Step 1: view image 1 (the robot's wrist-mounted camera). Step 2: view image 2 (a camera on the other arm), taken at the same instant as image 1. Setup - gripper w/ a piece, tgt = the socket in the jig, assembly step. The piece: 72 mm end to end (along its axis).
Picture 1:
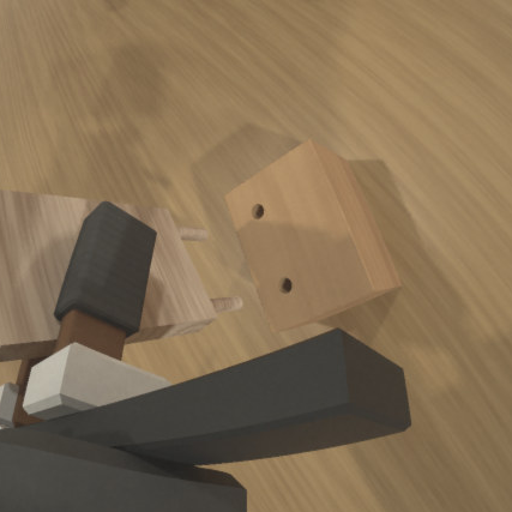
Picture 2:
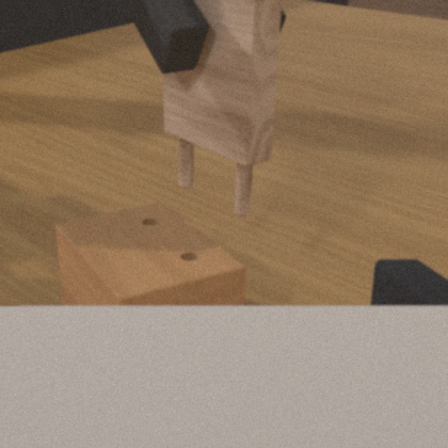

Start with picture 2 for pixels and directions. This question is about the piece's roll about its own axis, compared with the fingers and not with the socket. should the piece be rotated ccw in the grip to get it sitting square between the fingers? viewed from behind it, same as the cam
no
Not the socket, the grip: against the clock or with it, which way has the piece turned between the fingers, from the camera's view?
against
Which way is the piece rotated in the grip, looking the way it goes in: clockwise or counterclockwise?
counterclockwise
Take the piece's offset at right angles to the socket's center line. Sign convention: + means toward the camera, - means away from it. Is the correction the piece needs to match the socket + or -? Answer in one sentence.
The correction is +.
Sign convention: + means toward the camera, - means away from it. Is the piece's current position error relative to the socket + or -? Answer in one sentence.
The error is -.
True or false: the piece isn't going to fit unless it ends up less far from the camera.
True
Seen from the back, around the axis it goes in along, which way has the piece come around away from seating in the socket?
Counterclockwise
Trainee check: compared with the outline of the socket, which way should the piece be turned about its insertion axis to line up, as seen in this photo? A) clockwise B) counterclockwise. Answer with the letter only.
A
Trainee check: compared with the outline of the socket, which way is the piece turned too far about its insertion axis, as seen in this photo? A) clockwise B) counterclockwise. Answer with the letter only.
B
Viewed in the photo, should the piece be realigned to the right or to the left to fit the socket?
Left
